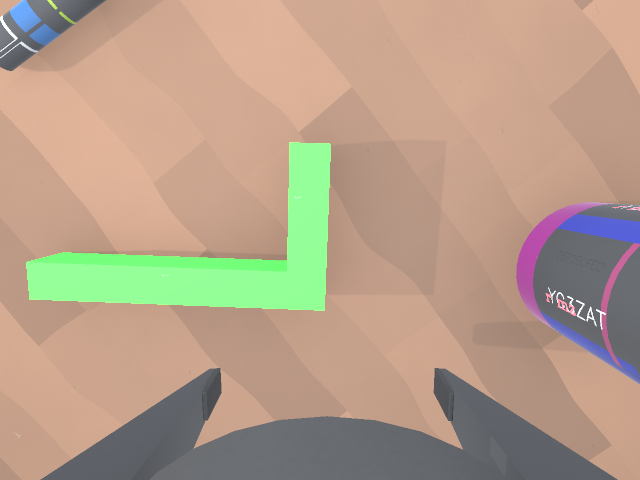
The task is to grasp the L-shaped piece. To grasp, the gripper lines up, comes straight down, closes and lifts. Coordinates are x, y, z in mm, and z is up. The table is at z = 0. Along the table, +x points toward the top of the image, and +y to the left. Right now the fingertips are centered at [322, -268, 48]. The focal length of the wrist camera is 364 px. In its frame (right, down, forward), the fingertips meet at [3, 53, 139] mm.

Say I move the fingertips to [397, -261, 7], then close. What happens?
It's held firmly, and lifts cleanly.
